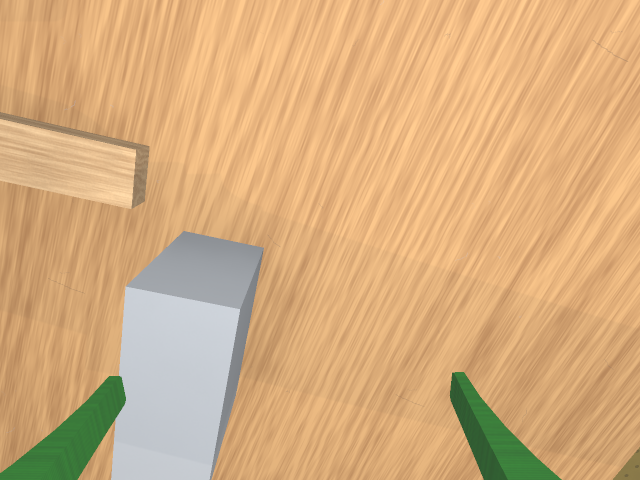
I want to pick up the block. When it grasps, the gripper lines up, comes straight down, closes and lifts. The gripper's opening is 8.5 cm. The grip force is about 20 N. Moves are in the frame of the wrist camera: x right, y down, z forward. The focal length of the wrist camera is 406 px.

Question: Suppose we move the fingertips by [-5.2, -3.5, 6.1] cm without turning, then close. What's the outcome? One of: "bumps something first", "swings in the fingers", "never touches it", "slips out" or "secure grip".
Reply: slips out
